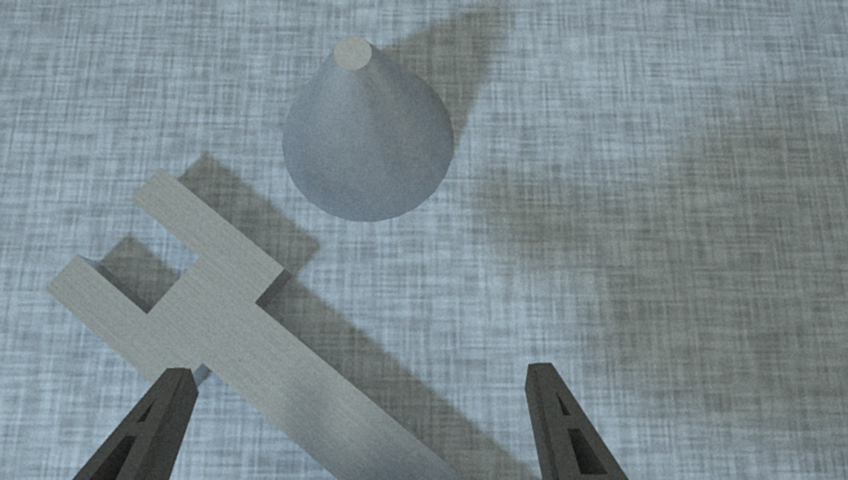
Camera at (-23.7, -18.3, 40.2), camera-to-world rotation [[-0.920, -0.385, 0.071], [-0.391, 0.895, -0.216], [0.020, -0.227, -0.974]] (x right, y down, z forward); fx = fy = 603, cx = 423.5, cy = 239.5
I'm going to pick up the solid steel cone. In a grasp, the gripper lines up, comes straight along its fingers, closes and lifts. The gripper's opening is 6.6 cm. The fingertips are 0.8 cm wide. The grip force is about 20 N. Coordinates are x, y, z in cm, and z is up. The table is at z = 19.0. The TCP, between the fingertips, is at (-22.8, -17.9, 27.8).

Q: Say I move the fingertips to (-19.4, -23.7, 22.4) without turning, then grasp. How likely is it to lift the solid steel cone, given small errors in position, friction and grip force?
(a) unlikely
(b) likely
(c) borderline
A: a

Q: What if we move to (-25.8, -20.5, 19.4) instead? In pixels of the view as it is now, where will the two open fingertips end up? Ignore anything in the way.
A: (396, 344) and (589, 341)

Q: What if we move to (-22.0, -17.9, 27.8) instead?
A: (159, 364) and (489, 359)
